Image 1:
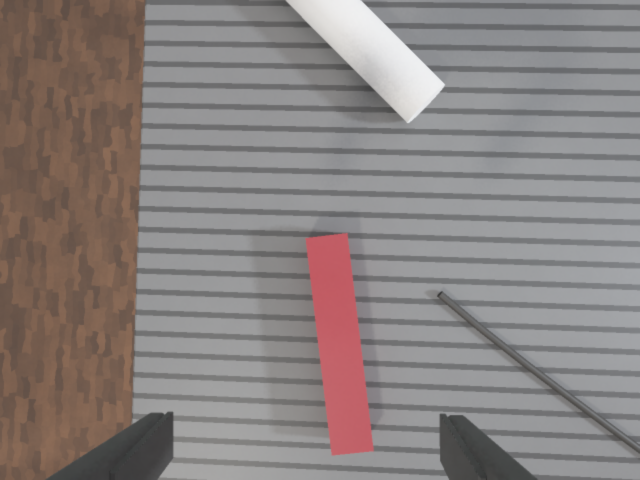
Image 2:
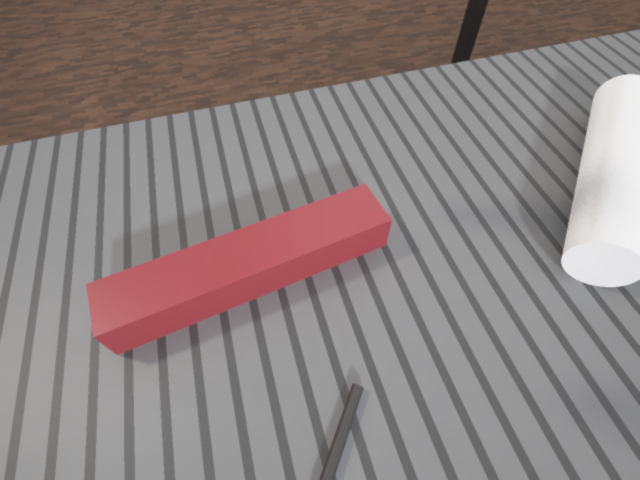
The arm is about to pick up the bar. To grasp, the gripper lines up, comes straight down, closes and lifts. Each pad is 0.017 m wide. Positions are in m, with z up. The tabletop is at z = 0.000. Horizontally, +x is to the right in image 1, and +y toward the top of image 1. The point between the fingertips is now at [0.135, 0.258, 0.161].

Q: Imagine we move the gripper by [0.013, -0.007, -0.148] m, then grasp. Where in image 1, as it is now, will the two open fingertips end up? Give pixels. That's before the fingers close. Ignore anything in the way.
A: [273, 344] and [402, 345]

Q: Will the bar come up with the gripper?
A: Yes
